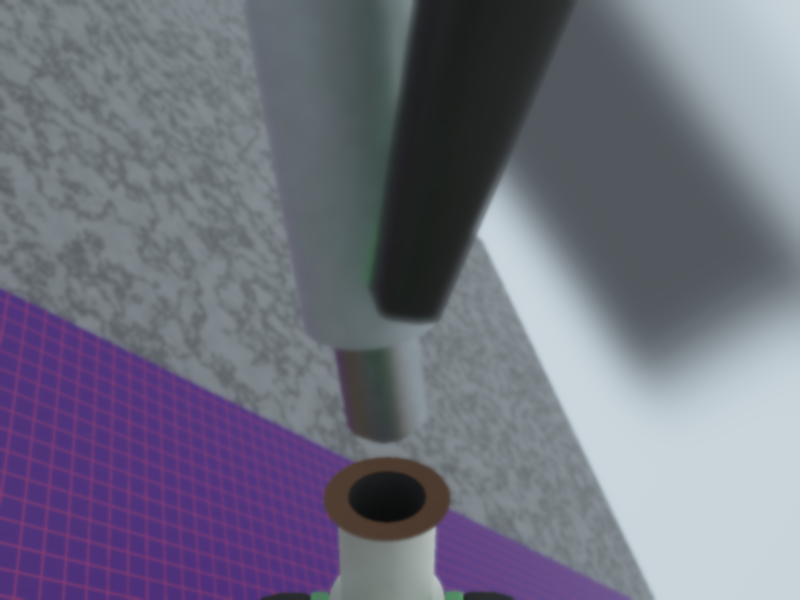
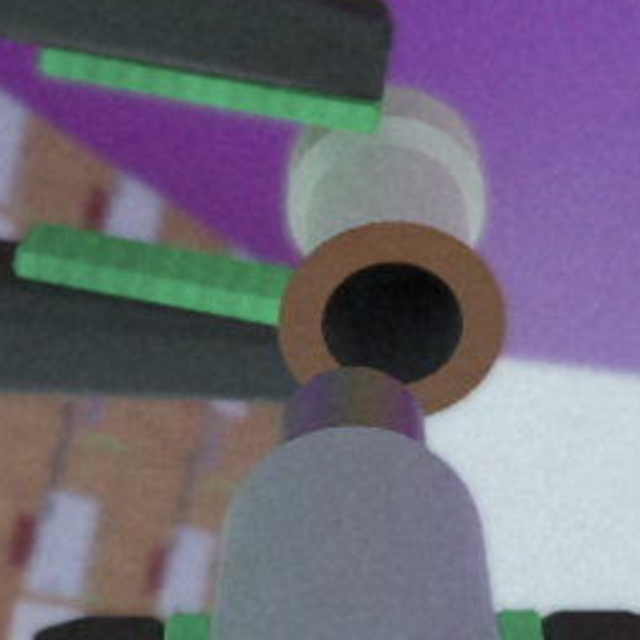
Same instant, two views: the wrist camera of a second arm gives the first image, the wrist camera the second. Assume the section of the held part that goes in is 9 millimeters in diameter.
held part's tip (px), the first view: [388, 425]
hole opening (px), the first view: [387, 496]
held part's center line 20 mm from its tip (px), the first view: [364, 260]
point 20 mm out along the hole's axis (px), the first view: [387, 351]
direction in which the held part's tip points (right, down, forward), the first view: [0.11, 0.89, 0.44]
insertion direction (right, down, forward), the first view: [-0.01, 0.91, 0.42]
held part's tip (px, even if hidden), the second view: [352, 425]
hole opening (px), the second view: [392, 324]
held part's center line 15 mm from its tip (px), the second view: [353, 559]
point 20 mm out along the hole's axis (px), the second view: [401, 510]
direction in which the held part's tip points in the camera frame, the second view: [-0.01, -0.19, 0.98]
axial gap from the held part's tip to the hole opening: 12.1 mm
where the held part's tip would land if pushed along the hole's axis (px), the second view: [350, 320]
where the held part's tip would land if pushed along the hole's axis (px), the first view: [388, 511]
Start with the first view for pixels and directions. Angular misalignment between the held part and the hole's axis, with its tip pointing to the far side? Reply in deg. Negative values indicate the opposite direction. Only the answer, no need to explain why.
1.3
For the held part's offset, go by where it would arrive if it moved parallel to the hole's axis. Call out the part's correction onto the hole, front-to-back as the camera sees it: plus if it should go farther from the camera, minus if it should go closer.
+2.8 mm
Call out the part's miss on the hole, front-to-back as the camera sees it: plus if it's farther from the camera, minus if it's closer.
-2.8 mm
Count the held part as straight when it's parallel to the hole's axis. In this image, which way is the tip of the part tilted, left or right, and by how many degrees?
Right, 6.7 degrees
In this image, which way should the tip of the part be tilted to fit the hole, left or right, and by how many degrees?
Left, 6.7 degrees
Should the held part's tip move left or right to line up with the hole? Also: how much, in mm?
left, 0.1 mm
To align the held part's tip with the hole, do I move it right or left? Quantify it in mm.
left, 0.1 mm
